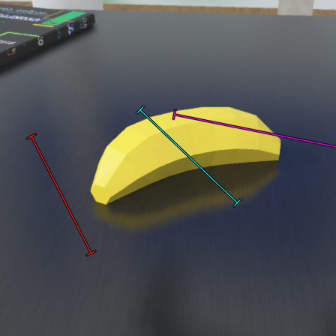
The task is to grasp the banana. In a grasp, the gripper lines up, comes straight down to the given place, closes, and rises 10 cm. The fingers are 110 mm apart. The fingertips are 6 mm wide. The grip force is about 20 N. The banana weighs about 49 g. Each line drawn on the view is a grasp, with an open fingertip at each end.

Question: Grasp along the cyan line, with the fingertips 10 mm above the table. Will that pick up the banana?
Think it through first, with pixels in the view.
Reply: Open fingertips: [140, 109] and [237, 202]
Way in: clear.
The fingers overlap it by 17 mm from their tips.
Width at the pads: 31 mm
Once gripped, the pads press on it head-on.
Weight: about 49 g
Center of mass: [185, 145], 4 mm horizontally from the middle of where it's gripped
The pads can hold that.
Answer: Yes
